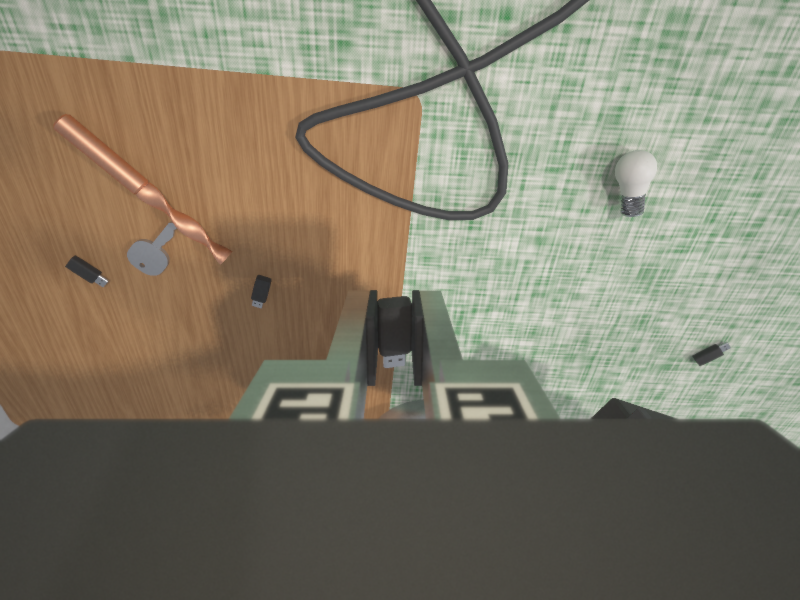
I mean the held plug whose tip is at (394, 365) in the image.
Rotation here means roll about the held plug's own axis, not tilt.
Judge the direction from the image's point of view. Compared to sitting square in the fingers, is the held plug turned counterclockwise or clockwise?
counterclockwise
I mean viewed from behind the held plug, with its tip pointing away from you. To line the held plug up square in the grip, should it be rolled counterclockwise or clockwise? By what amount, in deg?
clockwise, 11.2°
